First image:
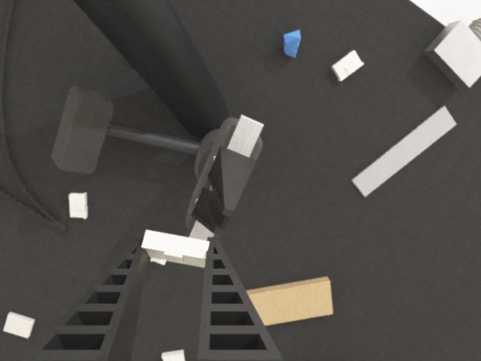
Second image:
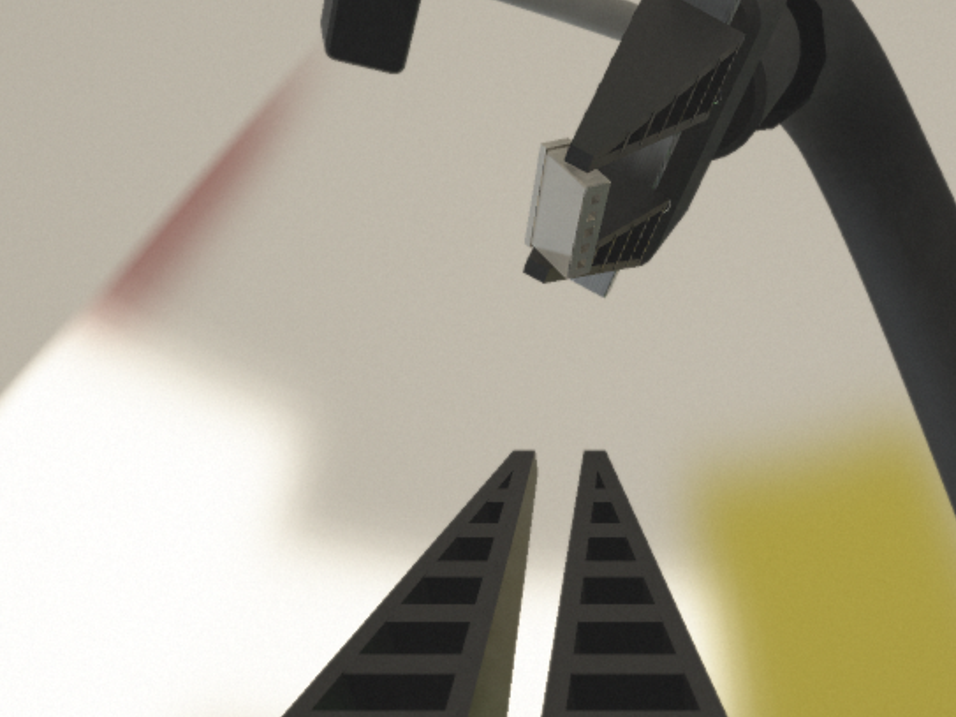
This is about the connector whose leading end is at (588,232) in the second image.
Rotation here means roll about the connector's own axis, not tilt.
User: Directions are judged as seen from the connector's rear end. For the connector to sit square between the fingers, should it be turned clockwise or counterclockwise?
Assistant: counterclockwise

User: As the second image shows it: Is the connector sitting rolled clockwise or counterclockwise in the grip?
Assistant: counterclockwise
